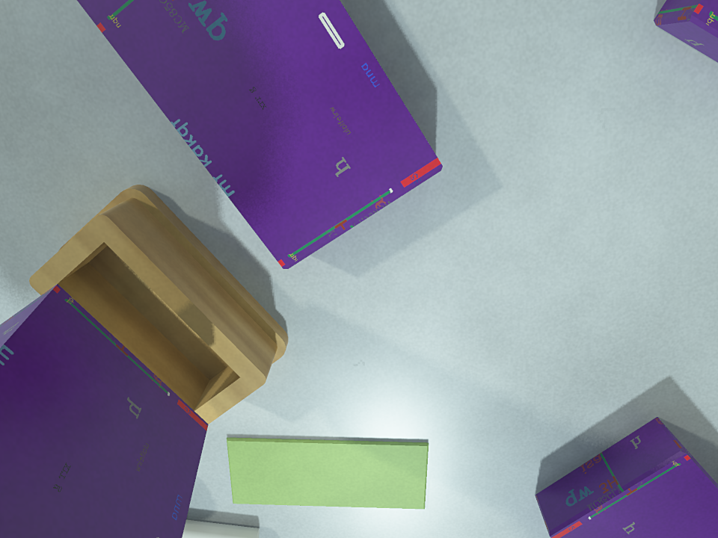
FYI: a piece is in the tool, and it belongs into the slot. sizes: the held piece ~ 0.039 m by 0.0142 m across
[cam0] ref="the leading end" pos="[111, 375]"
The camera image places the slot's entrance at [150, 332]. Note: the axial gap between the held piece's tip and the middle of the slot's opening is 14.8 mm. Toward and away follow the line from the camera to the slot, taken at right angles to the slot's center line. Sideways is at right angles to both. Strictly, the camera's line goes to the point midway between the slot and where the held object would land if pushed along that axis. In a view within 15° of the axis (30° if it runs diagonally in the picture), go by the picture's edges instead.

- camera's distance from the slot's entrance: 12.5 cm
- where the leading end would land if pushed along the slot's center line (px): [143, 338]
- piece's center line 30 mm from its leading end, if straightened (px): [11, 493]

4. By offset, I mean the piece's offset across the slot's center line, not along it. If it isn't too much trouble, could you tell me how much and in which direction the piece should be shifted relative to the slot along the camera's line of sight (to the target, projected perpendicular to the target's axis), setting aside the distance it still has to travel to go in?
2.5 mm toward the camera

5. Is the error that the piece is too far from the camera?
Yes

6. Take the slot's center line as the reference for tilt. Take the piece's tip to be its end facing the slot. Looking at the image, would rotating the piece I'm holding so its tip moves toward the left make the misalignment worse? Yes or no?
Yes
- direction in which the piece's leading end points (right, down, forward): [-0.09, -0.43, 0.90]
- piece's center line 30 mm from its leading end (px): [42, 506]

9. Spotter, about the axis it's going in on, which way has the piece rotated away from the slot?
Clockwise

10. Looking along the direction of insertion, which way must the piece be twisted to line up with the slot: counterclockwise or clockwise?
counterclockwise
